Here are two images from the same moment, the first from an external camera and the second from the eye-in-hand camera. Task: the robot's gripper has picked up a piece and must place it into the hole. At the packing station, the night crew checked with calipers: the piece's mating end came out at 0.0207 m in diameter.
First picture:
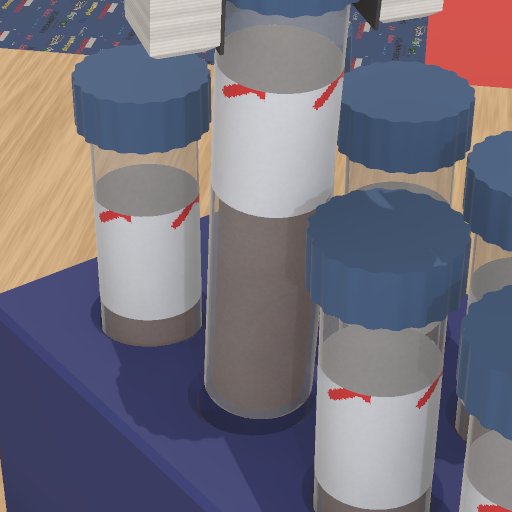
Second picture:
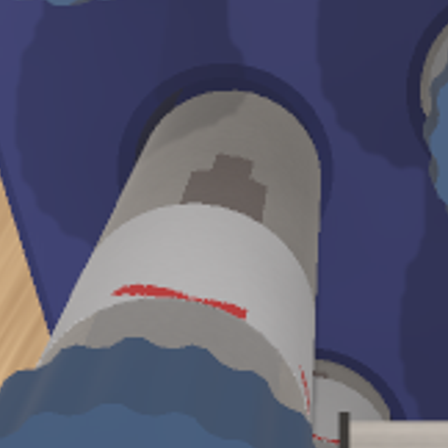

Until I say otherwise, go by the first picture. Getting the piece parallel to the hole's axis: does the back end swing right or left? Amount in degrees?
Left, 3 degrees

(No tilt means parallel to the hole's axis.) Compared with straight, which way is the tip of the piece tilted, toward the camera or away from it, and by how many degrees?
Away from the camera, 7°

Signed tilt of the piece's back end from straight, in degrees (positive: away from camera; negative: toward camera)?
-7°
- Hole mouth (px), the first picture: (253, 393)
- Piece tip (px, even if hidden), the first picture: (258, 384)
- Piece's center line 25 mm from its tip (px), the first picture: (264, 284)
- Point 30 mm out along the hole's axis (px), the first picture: (253, 262)
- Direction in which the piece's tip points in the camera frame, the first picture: [-0.07, 0.76, 0.65]
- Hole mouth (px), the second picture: (225, 171)
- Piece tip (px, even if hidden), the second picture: (231, 176)
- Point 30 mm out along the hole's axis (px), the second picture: (204, 211)
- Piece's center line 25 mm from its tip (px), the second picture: (214, 240)
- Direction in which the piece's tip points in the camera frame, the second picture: [0.00, -0.26, 0.97]
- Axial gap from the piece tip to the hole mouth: 2 mm
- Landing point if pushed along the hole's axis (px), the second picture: (232, 174)
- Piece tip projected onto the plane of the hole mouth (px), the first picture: (258, 393)

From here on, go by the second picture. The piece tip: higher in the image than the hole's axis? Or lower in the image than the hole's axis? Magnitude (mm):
0 mm

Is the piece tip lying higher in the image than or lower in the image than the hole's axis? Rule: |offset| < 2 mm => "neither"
neither
